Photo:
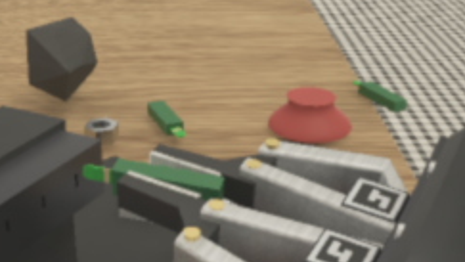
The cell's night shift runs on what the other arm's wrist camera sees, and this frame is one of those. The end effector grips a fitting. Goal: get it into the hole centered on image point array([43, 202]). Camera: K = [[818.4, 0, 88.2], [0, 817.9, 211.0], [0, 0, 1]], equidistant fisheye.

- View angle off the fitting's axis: 72 degrees
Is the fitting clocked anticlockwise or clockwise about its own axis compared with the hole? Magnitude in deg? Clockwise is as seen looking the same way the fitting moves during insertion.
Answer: Unclear from this view: somewhere between 6 degrees clockwise and 41 degrees anticlockwise. A closer look or another angle would help.
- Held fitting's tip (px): (83, 170)
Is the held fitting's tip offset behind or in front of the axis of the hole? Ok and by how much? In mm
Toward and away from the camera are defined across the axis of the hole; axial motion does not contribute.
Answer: Behind, 0.1 mm
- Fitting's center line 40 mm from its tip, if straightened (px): (194, 200)
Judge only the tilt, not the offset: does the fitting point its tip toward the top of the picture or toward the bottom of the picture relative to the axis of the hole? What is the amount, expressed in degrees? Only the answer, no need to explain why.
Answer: Down, 5 degrees
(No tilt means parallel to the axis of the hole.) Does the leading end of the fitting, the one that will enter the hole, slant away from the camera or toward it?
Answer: toward
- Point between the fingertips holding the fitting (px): (139, 174)
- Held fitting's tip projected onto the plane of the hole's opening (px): (55, 162)
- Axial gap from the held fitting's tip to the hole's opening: 11.4 mm
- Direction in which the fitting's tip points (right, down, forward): [-0.94, -0.19, 0.30]
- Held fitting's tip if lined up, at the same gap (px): (71, 211)
